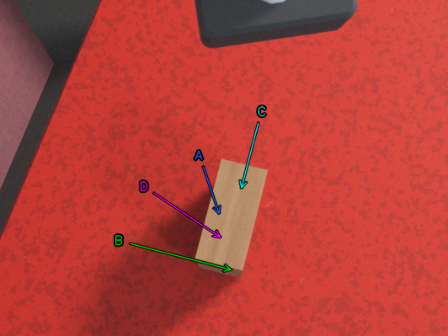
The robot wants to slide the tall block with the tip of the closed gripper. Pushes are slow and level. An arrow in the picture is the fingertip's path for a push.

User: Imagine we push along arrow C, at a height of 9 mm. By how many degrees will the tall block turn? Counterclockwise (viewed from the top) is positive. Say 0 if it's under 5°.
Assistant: 0

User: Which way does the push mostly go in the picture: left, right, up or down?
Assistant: down

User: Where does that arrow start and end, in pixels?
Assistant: From (258, 122) to (241, 187)
